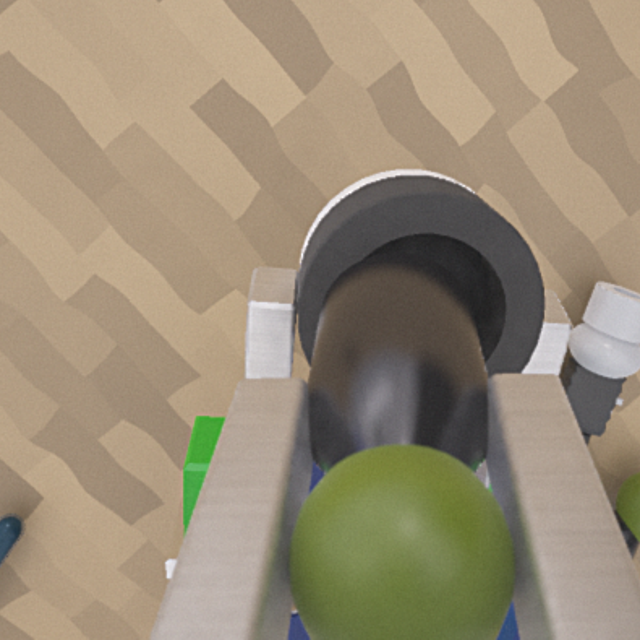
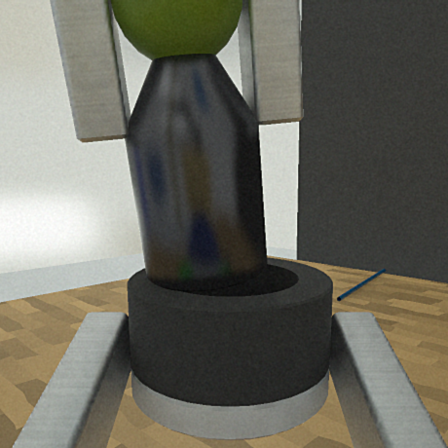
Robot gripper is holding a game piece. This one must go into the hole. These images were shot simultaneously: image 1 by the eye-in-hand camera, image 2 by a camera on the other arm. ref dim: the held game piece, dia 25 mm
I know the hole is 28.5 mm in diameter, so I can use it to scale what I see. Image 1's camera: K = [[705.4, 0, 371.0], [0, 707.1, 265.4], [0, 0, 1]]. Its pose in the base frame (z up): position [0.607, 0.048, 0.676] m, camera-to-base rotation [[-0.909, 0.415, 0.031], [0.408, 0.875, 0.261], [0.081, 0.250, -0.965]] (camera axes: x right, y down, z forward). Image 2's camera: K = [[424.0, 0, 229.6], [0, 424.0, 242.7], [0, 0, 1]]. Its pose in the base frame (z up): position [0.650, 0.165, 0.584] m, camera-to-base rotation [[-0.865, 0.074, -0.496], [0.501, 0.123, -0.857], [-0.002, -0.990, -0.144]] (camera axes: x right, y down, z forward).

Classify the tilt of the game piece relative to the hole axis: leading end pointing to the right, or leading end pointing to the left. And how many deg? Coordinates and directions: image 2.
5° right
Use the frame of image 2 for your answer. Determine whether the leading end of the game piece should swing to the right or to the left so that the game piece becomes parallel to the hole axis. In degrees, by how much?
5° left
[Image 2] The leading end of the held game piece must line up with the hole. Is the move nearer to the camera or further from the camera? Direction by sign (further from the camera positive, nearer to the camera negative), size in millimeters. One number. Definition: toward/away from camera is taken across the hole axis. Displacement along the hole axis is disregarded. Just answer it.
0.4
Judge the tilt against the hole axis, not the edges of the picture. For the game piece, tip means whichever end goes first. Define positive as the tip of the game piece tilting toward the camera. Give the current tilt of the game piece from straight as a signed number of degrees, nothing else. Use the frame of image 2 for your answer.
-8
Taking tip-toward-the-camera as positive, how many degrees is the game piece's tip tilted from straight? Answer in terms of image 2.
-8 degrees
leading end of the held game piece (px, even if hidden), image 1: (396, 321)
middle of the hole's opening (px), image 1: (422, 315)
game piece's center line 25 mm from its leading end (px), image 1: (398, 412)
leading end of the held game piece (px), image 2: (207, 266)
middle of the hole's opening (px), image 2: (230, 276)
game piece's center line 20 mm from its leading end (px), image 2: (196, 170)
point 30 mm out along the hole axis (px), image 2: (230, 128)
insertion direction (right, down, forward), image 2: [0.00, 0.98, 0.18]
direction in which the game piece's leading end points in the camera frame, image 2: [0.09, 0.95, 0.31]
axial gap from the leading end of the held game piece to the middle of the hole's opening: 2.1 mm
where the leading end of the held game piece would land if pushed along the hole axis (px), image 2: (207, 276)
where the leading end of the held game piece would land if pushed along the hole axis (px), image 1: (394, 316)
